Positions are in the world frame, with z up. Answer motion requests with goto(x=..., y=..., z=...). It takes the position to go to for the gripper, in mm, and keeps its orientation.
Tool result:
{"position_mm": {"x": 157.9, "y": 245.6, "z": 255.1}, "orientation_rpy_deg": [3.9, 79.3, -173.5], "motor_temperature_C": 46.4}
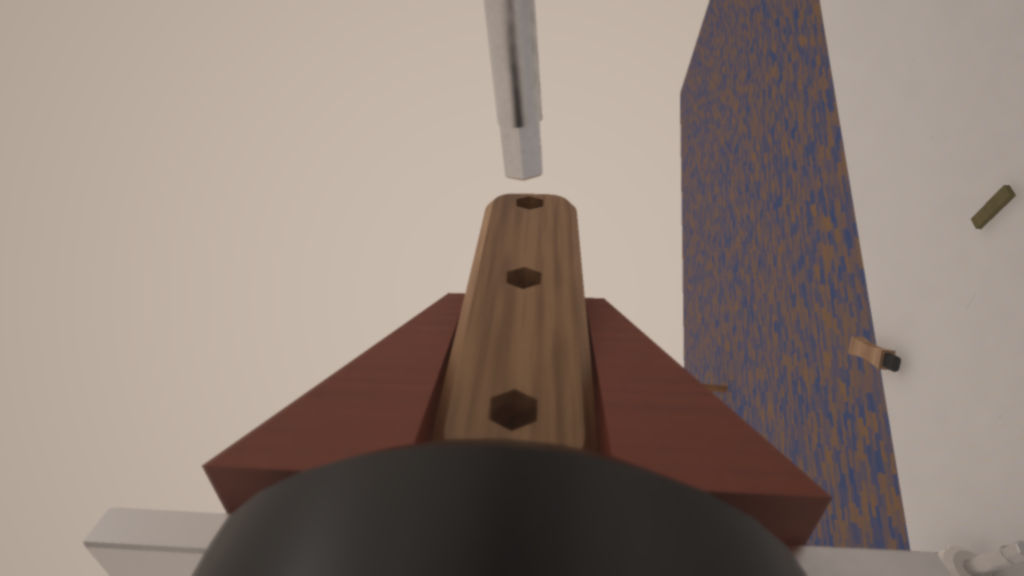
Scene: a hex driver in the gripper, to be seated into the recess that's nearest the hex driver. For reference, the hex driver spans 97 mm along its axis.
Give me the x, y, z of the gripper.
{"x": 157.9, "y": 245.6, "z": 255.1}

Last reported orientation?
[3.9, 79.3, -173.5]

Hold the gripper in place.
goto(x=157.9, y=245.6, z=255.1)
